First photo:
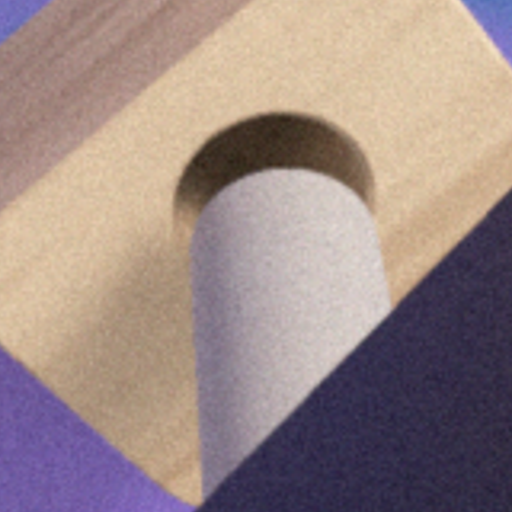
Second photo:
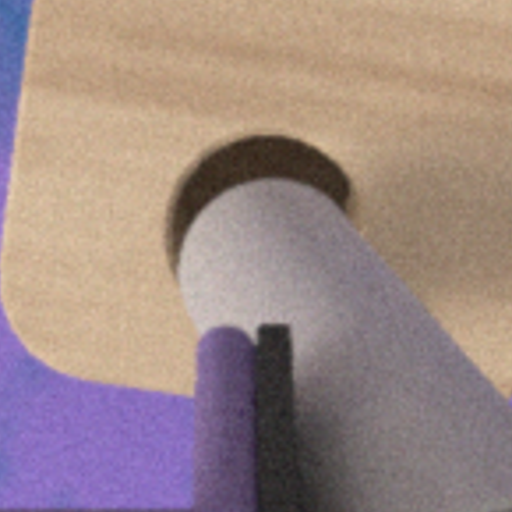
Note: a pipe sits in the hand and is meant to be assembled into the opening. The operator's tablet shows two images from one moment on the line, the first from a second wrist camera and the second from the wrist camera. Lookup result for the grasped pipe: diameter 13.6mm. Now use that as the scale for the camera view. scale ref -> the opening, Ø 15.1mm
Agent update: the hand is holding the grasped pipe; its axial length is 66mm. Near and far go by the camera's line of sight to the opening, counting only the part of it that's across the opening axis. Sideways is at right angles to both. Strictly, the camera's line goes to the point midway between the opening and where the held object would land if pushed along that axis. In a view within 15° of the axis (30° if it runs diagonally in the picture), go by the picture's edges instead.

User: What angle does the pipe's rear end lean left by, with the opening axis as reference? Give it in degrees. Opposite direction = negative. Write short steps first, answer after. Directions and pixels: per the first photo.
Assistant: Leading end at (284, 251)
10 mm back along its center line: (293, 331)
If it were straight, that would be at (318, 322)
The difference has a component of 25.6 px left
At about 14.76 px/mm, that's 25.6 / 14.76 = 1.7 mm
Its rear end leans asin(1.7 / 10) = 10° that way, so its leading end points right
Answer: 10
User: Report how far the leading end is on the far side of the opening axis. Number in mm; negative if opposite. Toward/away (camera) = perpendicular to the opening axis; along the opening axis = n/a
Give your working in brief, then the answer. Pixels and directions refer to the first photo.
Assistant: Leading end at (284, 251), opening at (271, 209)
Gap along the axis ≈ 8.1 mm
Pushed straight in, it lands at (259, 199)
Its miss has a component of 14.8 px closer to the camera
Scale that way ≈ 11.52 px/mm
Offset = 14.8 / 11.52 = 1.3 mm
Answer: -1.3
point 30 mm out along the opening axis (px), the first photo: (378, 429)
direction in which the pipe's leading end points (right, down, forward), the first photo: [-0.08, -0.62, 0.78]
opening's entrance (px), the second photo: (268, 233)
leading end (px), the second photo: (269, 269)
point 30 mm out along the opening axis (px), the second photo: (275, 309)
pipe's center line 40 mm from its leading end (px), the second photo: (389, 448)
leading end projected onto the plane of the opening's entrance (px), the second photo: (267, 251)
